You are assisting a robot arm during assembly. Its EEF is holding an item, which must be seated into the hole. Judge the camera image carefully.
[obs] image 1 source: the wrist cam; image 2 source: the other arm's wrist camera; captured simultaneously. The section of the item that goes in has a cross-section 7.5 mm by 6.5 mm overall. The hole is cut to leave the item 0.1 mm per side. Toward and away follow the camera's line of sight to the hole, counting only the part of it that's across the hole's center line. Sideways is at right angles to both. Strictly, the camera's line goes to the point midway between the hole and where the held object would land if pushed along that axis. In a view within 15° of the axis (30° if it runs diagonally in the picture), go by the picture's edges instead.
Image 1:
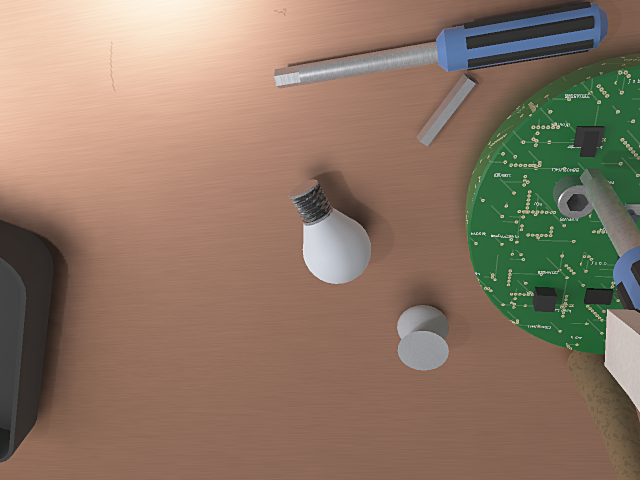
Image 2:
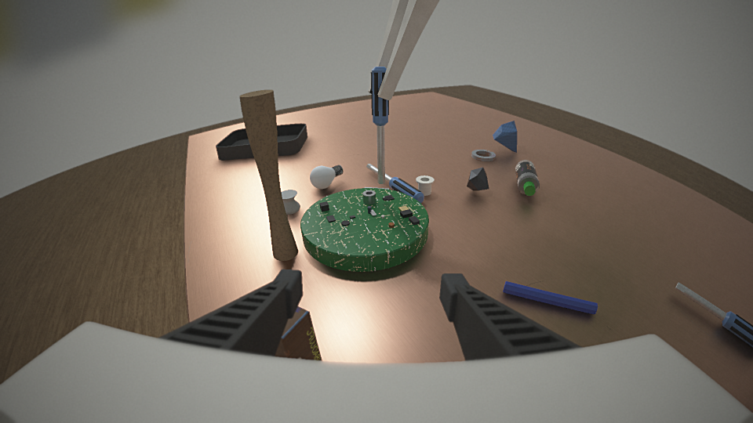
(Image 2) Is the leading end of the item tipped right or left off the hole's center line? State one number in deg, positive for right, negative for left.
-1.0
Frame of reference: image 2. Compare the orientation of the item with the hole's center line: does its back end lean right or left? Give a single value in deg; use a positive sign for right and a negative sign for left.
1.0
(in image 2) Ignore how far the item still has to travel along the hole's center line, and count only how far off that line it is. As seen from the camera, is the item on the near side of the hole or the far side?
far
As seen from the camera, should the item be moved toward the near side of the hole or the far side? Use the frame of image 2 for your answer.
near
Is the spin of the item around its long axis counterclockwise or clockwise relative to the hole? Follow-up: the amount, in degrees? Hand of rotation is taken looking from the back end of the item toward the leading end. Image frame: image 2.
1.2 deg counterclockwise
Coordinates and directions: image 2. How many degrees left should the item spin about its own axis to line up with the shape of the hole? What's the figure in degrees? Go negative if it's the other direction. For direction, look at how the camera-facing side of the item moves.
1.2
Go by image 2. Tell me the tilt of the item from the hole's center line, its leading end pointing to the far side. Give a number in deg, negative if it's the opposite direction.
-2.8
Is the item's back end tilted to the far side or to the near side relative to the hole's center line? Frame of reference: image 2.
far side
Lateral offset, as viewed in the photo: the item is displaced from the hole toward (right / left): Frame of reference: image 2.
Right
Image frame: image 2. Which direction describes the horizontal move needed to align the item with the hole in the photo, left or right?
Left
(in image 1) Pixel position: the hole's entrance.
[577, 202]
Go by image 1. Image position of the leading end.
[591, 176]
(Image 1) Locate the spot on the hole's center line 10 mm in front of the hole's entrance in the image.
[584, 215]
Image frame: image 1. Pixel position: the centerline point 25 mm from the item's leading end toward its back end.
[608, 206]
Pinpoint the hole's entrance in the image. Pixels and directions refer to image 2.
[369, 193]
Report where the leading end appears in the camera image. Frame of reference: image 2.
[381, 183]
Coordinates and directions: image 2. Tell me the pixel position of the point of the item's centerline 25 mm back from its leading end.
[381, 160]
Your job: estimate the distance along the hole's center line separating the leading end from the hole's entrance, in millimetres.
8.6
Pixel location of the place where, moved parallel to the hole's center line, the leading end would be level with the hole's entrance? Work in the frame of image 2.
[381, 190]
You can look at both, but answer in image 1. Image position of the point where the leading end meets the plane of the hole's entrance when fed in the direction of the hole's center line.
[584, 167]
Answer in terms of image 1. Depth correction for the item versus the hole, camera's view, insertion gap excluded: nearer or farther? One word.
farther
